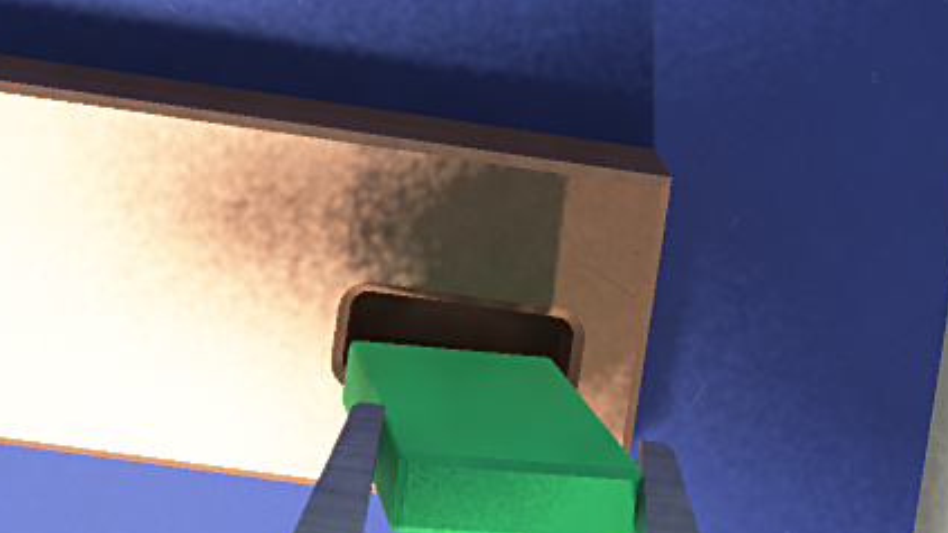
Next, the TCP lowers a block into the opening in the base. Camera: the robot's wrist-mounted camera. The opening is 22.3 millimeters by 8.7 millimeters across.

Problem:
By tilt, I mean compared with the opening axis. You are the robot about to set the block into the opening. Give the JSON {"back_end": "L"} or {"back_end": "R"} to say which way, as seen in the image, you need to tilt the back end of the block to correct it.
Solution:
{"back_end": "L"}
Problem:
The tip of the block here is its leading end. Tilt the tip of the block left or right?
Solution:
Right
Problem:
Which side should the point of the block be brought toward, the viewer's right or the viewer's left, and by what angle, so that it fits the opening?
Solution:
The viewer's right, 11°
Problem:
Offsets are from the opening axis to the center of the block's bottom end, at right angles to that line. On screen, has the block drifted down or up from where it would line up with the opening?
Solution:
Down
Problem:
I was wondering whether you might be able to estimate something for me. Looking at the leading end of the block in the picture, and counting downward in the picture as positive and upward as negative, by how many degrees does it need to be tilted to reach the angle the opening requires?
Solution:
+2°
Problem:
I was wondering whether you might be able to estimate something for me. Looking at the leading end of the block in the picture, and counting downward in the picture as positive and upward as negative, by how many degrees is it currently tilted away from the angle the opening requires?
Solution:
-2°
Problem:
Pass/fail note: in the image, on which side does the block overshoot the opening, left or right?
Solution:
Left
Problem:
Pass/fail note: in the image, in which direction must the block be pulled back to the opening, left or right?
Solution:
Right
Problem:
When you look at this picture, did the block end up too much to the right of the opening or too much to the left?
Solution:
left
